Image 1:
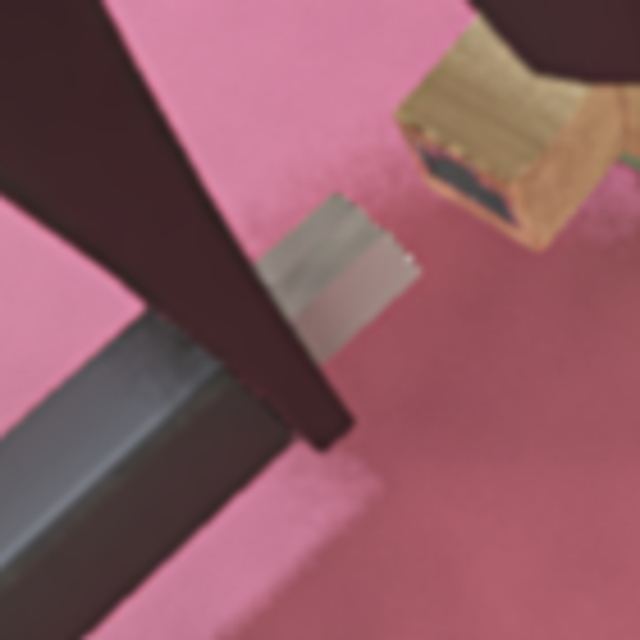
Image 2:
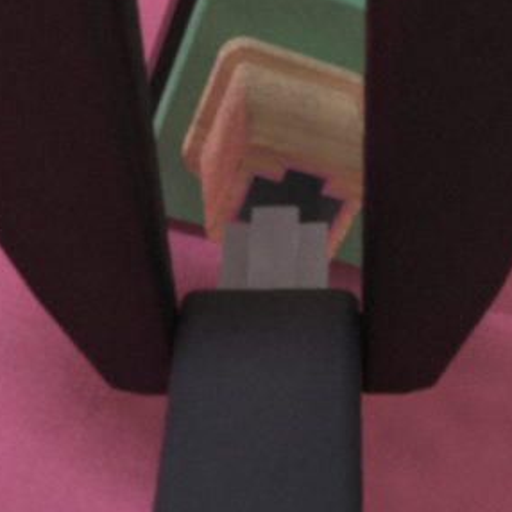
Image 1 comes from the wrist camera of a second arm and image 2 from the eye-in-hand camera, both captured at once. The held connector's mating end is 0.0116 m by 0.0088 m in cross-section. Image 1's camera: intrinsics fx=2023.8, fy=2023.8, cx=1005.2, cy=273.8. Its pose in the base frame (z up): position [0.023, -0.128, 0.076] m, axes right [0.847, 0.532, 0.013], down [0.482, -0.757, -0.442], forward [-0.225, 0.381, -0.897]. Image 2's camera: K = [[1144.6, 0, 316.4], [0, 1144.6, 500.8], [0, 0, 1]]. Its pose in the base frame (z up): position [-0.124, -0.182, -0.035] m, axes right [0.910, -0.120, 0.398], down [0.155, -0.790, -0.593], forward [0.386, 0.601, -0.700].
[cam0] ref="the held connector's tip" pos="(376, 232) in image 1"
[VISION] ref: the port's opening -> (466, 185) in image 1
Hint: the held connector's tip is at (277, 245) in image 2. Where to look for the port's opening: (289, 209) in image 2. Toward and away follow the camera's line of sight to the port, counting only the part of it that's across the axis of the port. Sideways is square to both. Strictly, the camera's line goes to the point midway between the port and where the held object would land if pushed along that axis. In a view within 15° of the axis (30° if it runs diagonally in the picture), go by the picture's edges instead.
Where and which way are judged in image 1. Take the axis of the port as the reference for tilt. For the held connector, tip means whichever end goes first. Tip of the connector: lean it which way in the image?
Left
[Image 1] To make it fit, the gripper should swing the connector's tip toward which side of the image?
Left
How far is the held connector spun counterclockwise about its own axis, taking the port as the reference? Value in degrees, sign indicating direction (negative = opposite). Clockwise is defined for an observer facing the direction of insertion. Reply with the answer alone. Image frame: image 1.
24
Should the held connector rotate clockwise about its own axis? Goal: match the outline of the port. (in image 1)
yes
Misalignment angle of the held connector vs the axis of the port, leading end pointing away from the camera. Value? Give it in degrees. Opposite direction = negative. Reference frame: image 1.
-4
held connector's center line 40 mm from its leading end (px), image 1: (69, 512)
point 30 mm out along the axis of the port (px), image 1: (278, 406)
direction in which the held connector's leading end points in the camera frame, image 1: [0.64, -0.69, 0.33]
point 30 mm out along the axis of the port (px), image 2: (319, 389)
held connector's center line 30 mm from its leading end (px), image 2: (266, 437)
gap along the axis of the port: 9.9 mm
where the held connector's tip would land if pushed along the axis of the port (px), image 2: (269, 191)
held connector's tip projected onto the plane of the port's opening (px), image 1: (437, 162)
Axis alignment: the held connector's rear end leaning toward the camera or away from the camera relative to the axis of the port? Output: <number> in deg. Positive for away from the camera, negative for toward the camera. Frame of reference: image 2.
-3
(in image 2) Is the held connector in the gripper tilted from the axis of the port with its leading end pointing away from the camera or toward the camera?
away
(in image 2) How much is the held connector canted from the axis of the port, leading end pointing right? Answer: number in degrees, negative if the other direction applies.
7
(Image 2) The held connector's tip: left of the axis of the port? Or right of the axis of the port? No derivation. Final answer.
left
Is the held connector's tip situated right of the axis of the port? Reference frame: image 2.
no
